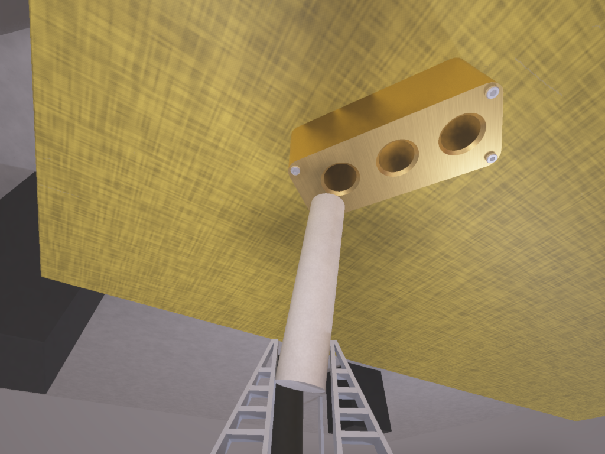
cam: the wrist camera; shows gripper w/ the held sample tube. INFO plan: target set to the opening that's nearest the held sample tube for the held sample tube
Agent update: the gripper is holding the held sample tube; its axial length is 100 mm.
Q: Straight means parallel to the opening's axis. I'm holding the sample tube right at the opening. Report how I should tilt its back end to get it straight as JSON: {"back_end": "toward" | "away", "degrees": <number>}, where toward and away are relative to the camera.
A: {"back_end": "toward", "degrees": 6}
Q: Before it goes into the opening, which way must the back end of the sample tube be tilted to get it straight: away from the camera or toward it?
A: The back end must be tilted 6° toward the camera.
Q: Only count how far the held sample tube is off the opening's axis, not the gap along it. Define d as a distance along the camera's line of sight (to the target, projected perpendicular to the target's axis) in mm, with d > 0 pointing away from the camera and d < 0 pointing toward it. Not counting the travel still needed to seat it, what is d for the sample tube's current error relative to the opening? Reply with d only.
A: 4
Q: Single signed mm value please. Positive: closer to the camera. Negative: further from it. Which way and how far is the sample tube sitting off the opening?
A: -4
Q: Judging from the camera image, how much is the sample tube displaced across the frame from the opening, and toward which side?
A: 9 mm toward the left
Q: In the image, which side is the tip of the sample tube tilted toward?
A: Right
